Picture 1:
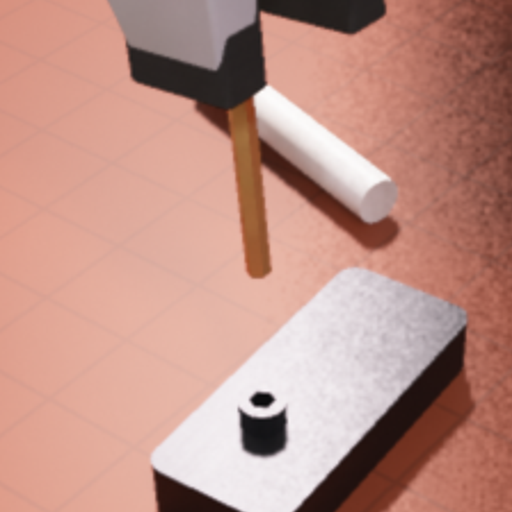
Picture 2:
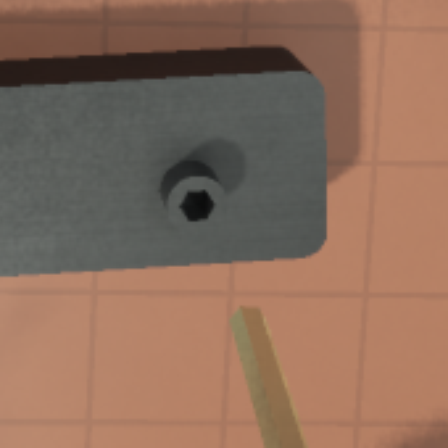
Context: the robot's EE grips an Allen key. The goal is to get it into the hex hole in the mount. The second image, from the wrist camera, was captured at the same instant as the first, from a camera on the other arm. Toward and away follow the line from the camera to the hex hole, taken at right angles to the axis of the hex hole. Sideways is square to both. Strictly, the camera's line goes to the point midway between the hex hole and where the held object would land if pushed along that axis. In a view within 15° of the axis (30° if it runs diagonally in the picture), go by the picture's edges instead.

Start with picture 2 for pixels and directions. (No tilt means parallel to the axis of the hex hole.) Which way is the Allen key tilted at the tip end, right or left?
Right
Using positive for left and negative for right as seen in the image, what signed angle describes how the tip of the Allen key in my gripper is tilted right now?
-5°
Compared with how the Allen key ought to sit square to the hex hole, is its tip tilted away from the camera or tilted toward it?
Toward it
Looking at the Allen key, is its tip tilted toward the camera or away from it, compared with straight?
toward
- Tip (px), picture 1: [259, 273]
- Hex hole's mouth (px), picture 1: [262, 399]
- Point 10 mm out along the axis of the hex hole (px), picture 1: [260, 342]
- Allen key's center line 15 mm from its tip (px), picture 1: [247, 163]
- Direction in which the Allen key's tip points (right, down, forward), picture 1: [0.06, 0.74, 0.67]
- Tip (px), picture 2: [247, 319]
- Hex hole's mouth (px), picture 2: [197, 205]
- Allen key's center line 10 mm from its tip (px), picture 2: [274, 408]
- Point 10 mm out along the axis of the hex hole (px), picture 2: [219, 253]
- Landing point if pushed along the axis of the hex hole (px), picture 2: [195, 204]
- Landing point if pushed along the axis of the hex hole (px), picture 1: [263, 399]
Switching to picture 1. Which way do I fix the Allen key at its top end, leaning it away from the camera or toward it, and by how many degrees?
Toward the camera, 6°
